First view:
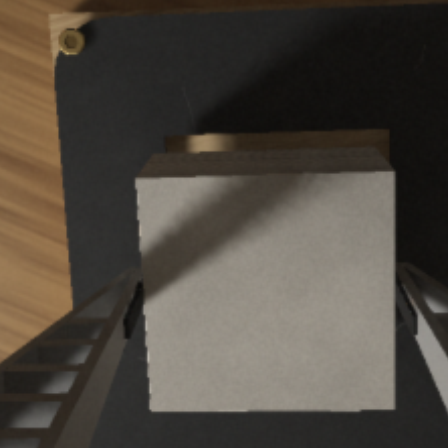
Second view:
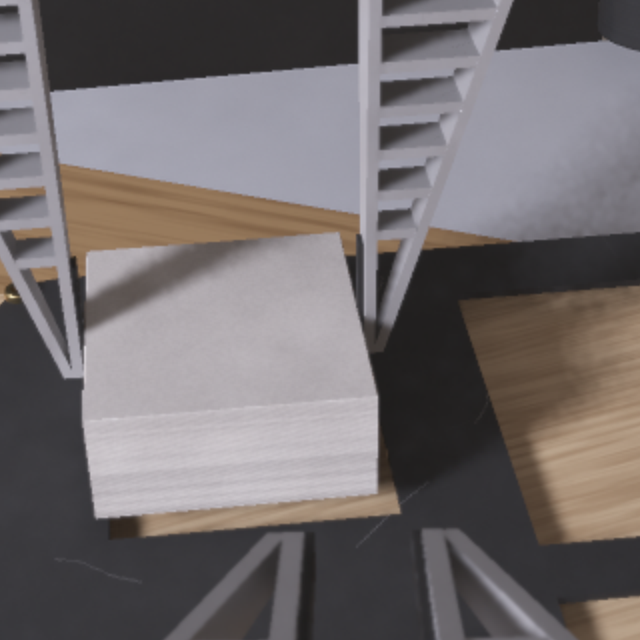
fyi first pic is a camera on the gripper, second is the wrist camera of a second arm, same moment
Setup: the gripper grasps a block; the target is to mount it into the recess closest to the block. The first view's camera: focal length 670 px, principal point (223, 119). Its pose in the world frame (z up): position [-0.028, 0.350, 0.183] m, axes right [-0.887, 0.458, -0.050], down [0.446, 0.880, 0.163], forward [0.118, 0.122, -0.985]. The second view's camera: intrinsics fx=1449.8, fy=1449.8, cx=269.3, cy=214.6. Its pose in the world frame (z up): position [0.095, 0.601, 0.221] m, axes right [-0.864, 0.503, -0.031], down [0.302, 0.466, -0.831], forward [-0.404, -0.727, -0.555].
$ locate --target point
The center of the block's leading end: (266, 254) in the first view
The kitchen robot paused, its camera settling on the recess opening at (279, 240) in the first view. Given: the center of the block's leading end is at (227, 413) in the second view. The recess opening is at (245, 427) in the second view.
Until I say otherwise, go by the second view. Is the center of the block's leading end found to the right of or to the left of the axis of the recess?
left
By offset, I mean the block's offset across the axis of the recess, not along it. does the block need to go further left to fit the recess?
no
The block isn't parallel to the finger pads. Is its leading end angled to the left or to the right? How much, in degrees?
0°
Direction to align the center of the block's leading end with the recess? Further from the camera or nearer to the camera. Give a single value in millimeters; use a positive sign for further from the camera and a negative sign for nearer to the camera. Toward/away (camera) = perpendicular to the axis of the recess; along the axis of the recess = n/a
1.7
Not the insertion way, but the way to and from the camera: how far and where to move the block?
1.7 mm farther from the camera
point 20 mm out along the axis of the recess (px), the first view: (282, 271)
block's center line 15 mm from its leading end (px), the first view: (267, 279)
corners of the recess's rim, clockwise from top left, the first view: (164, 135), (390, 128), (391, 341), (176, 344)
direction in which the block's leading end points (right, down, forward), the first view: [0.05, -0.16, 0.99]
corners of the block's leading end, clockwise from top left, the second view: (97, 342), (339, 322), (376, 494), (95, 519)
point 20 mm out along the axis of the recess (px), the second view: (241, 351)
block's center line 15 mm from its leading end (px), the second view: (224, 355)
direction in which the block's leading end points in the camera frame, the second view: [0.03, 0.83, 0.55]
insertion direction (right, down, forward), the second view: [0.03, 0.83, 0.55]
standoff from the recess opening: 5.6 mm
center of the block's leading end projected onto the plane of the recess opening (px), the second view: (228, 434)
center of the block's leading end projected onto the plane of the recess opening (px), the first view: (266, 246)
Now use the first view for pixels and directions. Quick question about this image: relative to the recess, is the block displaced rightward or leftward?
It's displaced leftward.
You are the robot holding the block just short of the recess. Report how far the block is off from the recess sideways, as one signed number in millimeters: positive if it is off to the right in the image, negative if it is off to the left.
-3.5 mm
